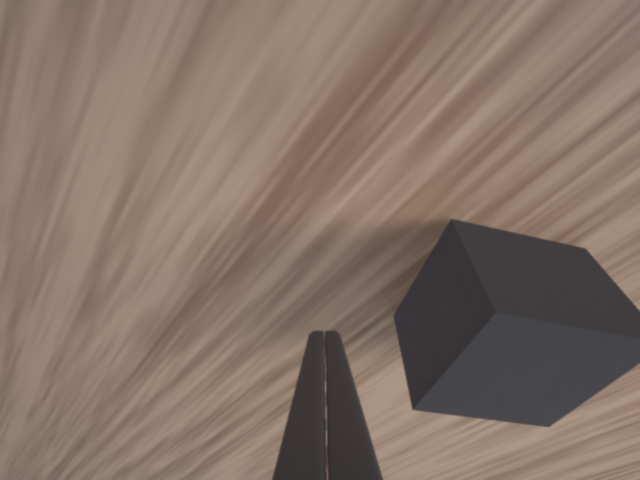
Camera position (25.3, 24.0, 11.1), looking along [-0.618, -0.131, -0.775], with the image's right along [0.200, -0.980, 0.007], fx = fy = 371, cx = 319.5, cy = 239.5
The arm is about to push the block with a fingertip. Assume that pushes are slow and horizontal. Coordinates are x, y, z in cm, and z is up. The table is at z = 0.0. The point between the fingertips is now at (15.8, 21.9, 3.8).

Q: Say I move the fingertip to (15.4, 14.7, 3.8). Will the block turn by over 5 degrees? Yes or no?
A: No

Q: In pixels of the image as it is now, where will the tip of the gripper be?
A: (523, 363)

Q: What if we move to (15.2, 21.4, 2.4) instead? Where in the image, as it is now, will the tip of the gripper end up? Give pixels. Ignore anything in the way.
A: (333, 311)

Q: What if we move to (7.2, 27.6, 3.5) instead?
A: (157, 427)

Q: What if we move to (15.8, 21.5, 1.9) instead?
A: (332, 289)

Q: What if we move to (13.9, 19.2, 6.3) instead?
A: (398, 445)
